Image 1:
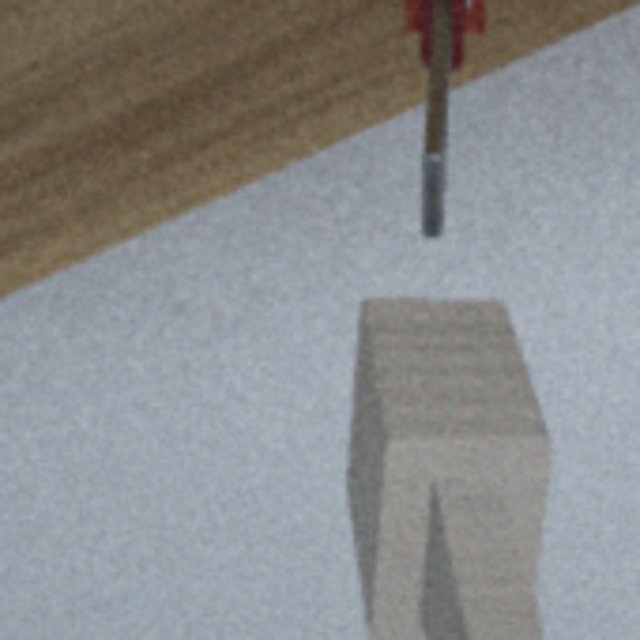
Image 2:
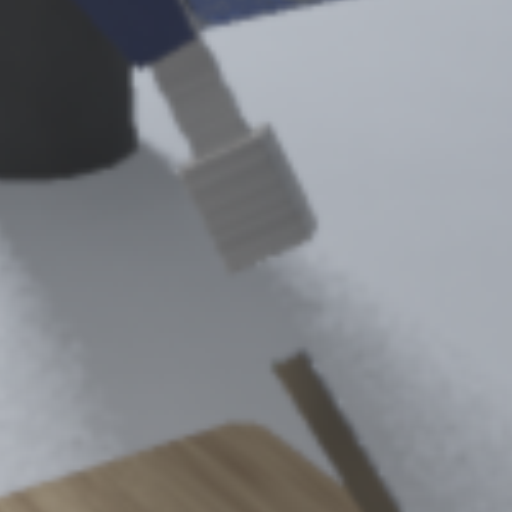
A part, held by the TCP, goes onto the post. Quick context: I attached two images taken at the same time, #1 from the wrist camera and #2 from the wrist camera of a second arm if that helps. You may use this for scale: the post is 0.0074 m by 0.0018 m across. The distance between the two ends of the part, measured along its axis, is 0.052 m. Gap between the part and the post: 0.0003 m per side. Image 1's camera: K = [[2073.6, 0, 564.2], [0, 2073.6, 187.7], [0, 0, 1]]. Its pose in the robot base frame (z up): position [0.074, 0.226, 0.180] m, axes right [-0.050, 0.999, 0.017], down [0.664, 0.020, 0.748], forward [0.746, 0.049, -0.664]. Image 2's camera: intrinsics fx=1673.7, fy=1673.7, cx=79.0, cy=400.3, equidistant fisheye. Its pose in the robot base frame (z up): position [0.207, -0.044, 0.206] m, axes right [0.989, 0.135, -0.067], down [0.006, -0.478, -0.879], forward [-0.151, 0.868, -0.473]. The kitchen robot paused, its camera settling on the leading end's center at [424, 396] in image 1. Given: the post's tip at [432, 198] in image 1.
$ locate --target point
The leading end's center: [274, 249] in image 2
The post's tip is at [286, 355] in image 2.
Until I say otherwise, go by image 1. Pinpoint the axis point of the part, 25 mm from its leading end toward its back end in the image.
[470, 593]
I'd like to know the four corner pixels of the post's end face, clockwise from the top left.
[427, 161], [439, 161], [437, 236], [426, 236]
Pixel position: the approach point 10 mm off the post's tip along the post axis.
[430, 244]
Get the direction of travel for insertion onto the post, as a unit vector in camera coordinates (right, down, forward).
[-0.04, -0.34, 0.94]
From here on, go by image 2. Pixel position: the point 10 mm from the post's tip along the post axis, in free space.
[259, 310]
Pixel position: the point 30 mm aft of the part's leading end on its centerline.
[197, 94]
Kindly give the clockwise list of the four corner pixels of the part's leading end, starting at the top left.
[239, 256], [320, 222], [312, 240], [228, 275]
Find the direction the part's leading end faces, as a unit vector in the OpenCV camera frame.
[0.46, 0.86, 0.24]
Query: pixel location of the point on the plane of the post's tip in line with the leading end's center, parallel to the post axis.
[327, 335]
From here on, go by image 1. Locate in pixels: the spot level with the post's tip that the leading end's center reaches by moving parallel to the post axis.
[430, 294]
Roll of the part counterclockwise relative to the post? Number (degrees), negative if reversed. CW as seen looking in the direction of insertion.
-4
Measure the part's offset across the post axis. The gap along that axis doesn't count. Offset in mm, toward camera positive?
-8.3 mm
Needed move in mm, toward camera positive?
8.3 mm
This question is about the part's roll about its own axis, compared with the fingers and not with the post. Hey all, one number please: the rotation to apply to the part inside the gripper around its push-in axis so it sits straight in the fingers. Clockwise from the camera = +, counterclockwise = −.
-7°
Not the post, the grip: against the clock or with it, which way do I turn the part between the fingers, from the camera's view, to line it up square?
against
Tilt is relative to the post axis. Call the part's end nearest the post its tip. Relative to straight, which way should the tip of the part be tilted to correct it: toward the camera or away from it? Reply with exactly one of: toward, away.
away
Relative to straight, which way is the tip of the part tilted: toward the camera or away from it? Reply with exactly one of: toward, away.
toward
